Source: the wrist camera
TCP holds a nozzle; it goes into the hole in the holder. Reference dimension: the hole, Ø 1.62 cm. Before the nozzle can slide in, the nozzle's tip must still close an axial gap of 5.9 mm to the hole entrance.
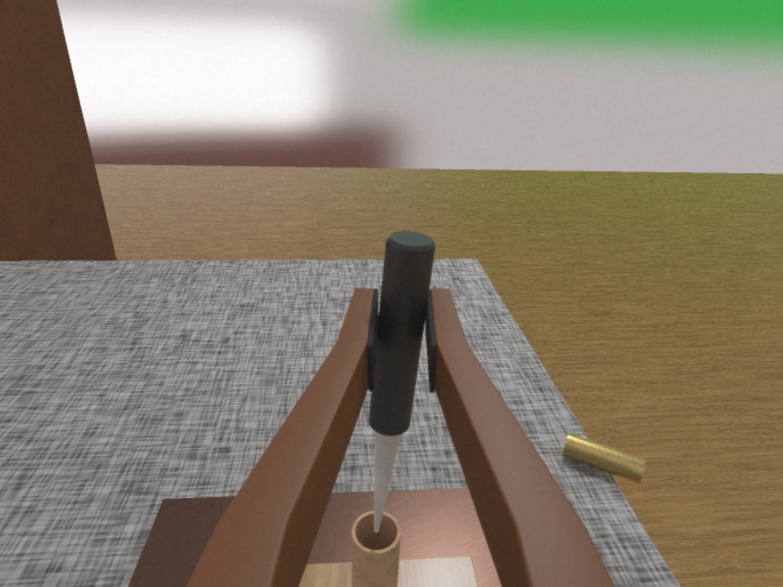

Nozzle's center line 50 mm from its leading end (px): (388, 426)
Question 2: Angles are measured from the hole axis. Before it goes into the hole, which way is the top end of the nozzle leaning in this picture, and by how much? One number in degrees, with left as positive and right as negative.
-3.4°
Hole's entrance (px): (376, 531)
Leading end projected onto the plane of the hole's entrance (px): (376, 541)
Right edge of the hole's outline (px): (397, 531)
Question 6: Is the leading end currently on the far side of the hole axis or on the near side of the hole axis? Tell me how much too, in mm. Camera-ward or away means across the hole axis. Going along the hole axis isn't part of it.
Near side, 4 mm
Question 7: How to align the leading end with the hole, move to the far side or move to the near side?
Far side
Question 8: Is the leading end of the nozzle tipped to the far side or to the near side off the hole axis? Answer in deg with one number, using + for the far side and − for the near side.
-0.7
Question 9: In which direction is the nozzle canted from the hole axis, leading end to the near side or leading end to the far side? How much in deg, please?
Near side, 0.7°
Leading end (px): (376, 530)
